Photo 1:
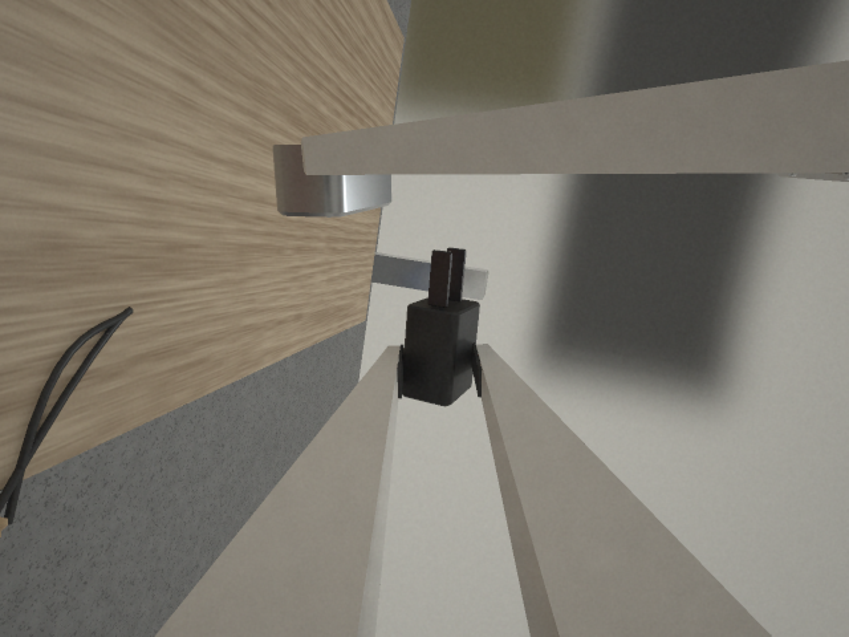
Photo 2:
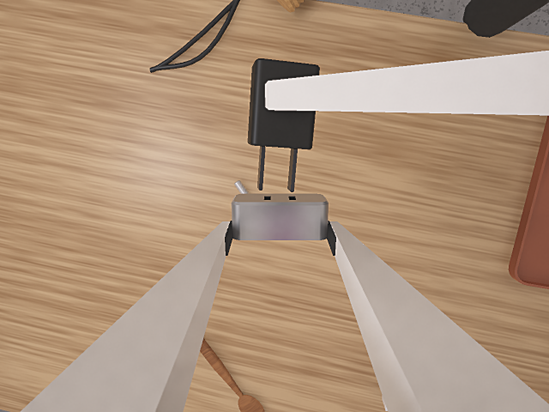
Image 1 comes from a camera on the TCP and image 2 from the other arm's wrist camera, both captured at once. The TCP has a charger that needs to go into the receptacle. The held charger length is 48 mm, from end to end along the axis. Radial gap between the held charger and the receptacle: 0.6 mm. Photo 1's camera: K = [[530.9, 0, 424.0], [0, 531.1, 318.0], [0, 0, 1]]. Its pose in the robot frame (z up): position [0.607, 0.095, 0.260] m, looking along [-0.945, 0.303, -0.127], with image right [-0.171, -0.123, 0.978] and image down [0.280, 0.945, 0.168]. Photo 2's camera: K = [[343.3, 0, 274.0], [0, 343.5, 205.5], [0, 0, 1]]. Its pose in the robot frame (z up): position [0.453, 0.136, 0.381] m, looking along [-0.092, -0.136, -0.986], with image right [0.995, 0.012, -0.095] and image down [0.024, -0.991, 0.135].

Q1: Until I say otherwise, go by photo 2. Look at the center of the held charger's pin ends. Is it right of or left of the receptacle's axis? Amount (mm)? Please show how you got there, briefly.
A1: Tip at (275, 190), receptacle at (279, 198)
Gap along the axis ≈ 11.7 mm
Pushed straight in, it lands at (275, 217)
Its miss has a component of 4.5 px left
Scale that way ≈ 2.16 px/mm
Offset = 4.5 / 2.16 = 2.1 mm
So: left, 2.1 mm

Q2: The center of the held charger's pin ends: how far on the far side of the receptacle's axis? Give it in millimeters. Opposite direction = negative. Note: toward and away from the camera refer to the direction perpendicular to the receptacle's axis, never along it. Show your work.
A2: Photo 2: tip at (275, 190), receptacle at (279, 198)
Photo 1: tip at (449, 249), receptacle at (342, 209)
Let g be the gap along the axis, d the offset away from photo 2's camera, and s the offset to the right in photo 2
s ≈ -2.1 mm
In photo 2 it looks 3.2 mm out along the axis: 0.97 g + 0.23 d = 3.2
In photo 1 it looks 33.0 mm across the axis (right is positive): -0.92 d - 0.4 s = 33.0
Solving: g = 11.6 mm, d = -35.0 mm
So: -35.0

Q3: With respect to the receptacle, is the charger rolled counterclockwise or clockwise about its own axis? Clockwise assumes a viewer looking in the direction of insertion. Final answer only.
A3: counterclockwise

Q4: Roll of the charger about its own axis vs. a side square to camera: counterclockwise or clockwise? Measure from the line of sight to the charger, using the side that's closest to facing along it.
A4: counterclockwise

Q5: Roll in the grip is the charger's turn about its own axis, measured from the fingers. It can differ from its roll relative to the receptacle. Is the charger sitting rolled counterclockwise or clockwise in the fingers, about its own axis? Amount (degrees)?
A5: counterclockwise, 24°

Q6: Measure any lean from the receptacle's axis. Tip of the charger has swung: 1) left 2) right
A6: 1

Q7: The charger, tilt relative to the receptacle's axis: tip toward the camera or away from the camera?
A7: toward

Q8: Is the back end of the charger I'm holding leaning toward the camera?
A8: No.
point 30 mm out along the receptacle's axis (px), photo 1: (346, 299)
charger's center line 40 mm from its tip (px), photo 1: (439, 369)
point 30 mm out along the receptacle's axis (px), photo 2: (280, 138)
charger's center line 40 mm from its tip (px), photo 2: (283, 87)
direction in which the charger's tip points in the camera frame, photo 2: [-0.08, 0.98, 0.20]
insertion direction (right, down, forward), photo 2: [0.00, 0.97, 0.26]
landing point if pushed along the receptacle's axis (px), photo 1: (450, 212)

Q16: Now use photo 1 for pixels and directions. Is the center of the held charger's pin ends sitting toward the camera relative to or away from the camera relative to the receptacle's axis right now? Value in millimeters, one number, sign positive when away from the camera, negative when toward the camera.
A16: -8.7

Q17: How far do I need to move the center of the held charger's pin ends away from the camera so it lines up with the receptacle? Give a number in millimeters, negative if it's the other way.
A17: 8.7
